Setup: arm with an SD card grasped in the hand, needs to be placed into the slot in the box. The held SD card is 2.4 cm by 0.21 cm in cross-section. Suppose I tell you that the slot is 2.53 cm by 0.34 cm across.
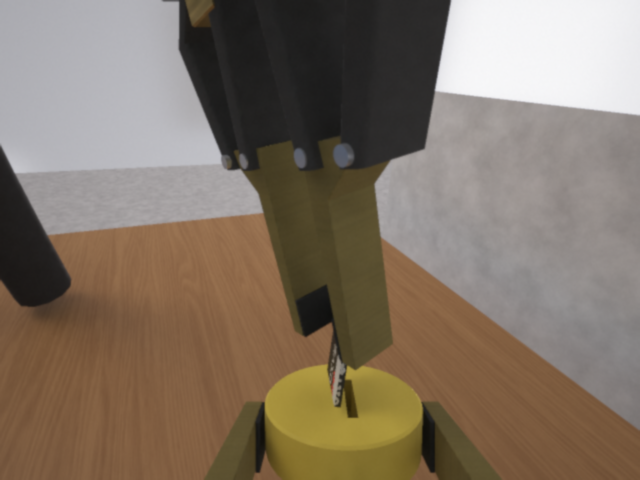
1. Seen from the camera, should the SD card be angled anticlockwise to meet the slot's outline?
No

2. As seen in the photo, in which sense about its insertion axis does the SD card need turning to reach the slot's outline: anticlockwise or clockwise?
clockwise

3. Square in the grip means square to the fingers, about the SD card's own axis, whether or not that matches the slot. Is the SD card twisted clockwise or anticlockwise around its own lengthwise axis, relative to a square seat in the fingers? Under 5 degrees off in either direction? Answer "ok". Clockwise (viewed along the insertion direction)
Clockwise

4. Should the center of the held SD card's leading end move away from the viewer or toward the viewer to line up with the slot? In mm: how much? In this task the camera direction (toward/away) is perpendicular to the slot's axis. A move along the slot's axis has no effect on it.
Toward, 0.1 mm

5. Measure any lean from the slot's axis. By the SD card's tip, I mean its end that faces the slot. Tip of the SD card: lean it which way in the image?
Right

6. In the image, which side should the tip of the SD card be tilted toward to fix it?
Right
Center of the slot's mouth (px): (349, 396)
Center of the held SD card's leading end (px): (333, 387)
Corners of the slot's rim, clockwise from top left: (342, 379), (351, 379), (358, 418), (347, 418)
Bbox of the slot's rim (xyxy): [342, 379, 358, 418]
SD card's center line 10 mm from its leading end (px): (337, 360)
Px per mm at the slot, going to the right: 2.9
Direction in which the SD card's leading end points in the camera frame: [-0.14, 0.98, 0.12]
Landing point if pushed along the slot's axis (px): (333, 396)
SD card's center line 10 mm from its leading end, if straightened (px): (333, 359)
